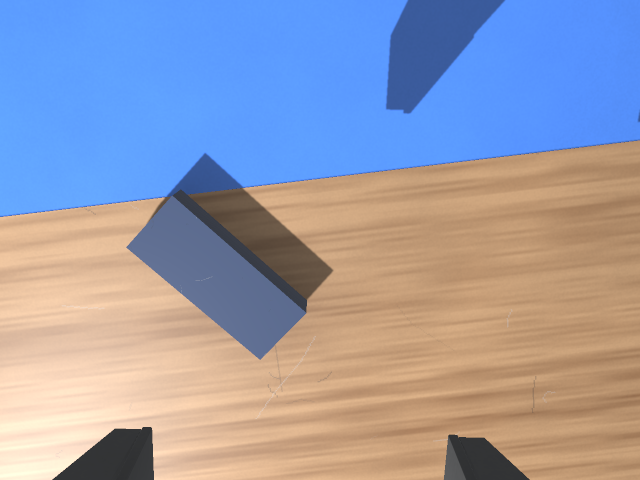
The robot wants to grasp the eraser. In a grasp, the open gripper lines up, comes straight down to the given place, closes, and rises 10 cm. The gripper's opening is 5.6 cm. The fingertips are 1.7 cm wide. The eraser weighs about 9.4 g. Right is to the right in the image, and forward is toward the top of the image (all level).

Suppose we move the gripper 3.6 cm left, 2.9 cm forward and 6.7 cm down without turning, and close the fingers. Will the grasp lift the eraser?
Yes.
